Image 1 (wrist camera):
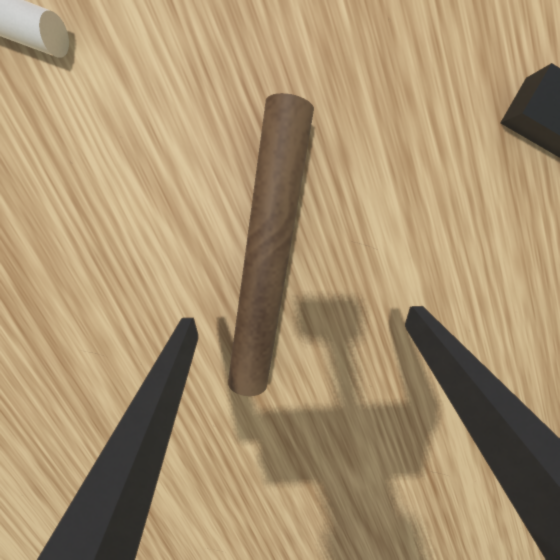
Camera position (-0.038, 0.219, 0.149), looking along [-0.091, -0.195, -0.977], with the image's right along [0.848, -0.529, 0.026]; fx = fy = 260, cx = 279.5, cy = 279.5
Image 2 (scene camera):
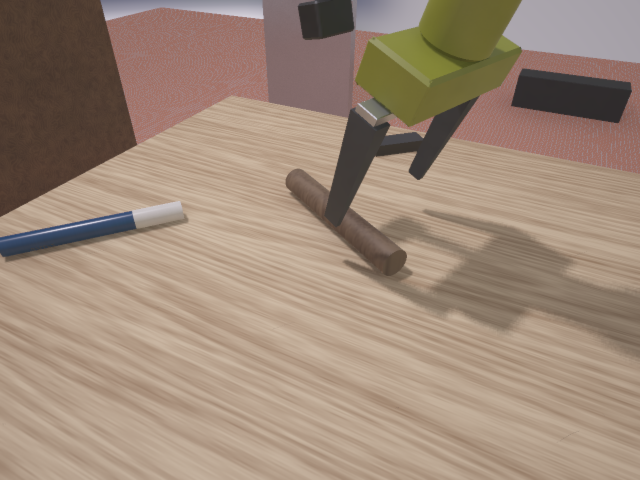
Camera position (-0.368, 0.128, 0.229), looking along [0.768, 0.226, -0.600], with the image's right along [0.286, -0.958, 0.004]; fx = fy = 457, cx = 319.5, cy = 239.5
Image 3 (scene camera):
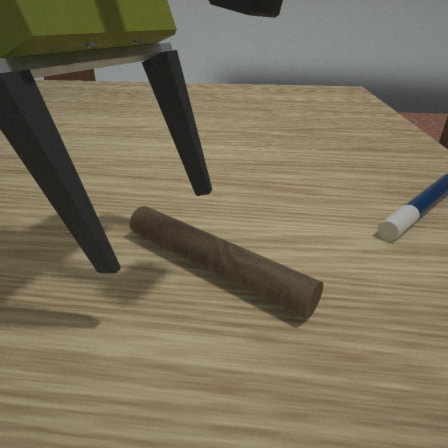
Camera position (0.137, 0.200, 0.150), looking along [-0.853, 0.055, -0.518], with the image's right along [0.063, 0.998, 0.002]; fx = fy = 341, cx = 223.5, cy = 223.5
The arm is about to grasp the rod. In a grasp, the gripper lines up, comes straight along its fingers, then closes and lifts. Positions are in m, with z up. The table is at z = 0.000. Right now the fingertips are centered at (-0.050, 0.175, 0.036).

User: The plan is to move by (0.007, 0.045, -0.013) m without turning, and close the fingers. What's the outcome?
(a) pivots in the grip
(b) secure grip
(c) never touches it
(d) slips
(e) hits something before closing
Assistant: d
